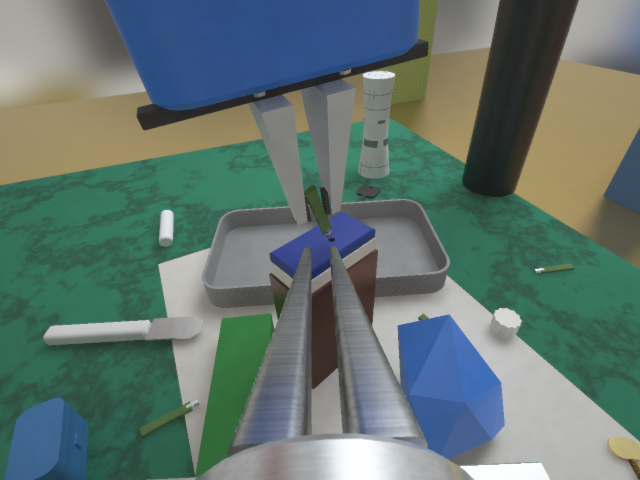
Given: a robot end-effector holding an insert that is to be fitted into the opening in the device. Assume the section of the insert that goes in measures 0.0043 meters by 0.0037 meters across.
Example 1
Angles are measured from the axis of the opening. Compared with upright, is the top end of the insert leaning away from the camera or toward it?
toward
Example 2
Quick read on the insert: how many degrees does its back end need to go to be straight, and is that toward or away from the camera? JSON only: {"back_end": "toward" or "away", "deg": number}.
{"back_end": "away", "deg": 14}
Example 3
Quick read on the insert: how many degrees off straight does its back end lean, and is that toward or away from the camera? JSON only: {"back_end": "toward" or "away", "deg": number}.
{"back_end": "toward", "deg": 14}
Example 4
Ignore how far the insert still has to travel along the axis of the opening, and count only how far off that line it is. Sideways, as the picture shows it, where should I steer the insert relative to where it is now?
Further right
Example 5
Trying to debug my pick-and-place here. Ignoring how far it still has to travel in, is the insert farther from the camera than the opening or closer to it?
Closer
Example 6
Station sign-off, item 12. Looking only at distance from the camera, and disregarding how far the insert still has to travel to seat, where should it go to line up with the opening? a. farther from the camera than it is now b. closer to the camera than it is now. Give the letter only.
a
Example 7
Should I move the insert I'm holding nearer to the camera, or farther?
I should move it farther.
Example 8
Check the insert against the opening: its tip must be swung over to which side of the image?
Left
